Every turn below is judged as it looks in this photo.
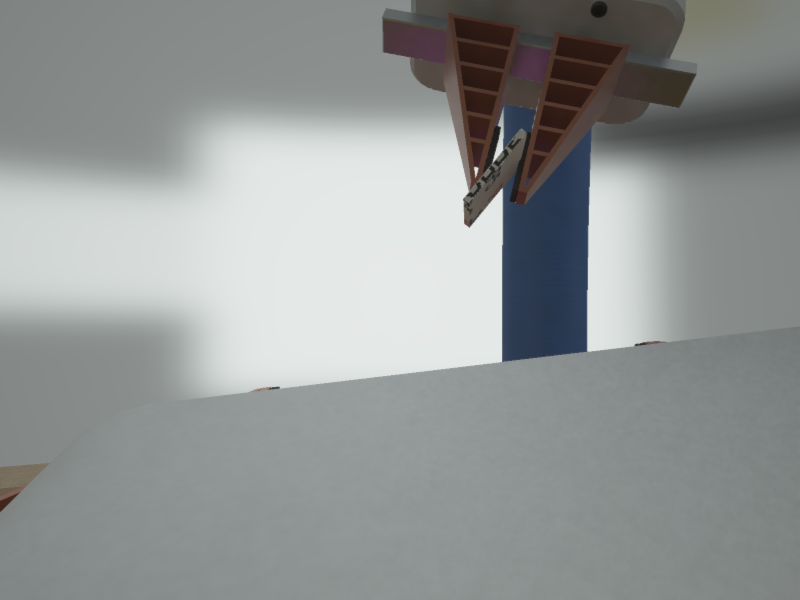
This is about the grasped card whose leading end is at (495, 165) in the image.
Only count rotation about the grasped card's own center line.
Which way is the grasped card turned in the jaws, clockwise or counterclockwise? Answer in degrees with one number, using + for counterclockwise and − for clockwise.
-25.8
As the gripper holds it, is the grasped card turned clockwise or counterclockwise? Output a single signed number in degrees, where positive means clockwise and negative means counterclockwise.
25.8
